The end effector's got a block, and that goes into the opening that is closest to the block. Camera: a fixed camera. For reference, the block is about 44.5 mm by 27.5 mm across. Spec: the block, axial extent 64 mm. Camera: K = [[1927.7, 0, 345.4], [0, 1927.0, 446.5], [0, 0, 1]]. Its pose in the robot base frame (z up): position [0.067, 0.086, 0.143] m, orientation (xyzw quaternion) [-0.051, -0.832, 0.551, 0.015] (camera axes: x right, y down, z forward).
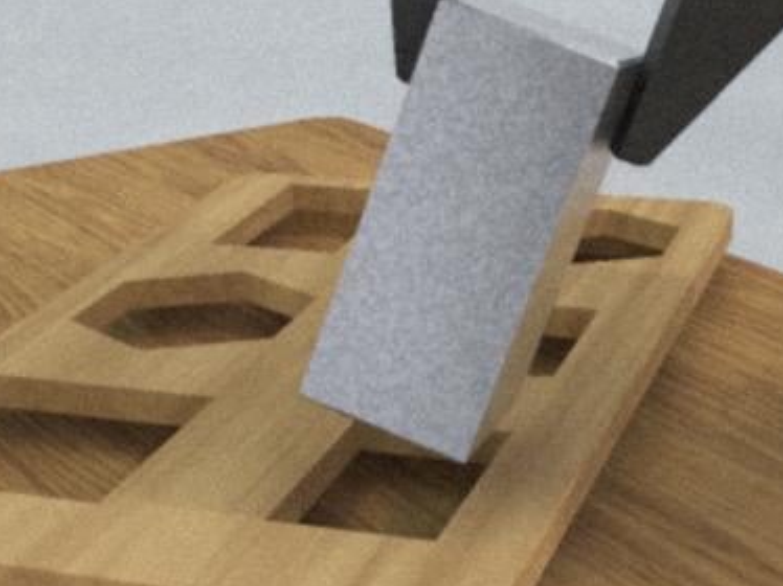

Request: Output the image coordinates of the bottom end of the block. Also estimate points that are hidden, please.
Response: [411, 403]
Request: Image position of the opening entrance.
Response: [394, 473]
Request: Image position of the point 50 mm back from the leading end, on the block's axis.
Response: [522, 111]
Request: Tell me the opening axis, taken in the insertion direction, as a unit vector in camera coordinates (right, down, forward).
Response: [0.03, 0.92, 0.39]
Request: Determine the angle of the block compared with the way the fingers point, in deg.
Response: 0°
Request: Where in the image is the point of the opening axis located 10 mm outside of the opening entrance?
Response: [393, 418]
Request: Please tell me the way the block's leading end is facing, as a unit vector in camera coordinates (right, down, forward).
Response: [-0.33, 0.90, 0.30]
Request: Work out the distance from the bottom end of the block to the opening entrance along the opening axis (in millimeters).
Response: 13.0 mm
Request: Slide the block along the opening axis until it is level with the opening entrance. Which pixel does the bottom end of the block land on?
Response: [413, 476]
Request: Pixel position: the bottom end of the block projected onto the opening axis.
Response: [392, 400]
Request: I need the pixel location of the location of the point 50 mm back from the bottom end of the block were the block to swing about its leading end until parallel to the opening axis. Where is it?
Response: [405, 98]
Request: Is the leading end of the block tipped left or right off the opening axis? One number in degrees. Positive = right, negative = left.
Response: -21
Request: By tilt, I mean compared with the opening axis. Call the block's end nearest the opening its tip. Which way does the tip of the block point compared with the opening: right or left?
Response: Left
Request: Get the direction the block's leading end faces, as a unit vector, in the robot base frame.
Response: [0.37, 0.04, -0.93]
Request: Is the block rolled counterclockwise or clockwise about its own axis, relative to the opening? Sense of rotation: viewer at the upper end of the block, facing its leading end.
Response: Counterclockwise
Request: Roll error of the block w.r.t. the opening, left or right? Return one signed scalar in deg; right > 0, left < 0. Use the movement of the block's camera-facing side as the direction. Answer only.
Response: 3
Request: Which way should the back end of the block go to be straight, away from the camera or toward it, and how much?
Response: Toward the camera, 5 degrees.
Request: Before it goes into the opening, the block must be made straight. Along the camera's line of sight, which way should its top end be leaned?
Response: Toward the camera
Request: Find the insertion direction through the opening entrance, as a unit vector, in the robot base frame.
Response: [0.00, 0.00, -1.00]
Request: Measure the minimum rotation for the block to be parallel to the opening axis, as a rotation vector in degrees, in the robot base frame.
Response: [-2, 22, 0]
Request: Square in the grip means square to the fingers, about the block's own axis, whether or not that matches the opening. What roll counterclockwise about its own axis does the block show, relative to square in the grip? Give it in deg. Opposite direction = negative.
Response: -14
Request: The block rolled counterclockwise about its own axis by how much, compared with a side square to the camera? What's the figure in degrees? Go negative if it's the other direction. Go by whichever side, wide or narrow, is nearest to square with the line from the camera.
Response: -8
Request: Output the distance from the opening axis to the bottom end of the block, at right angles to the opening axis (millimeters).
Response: 3.4 mm
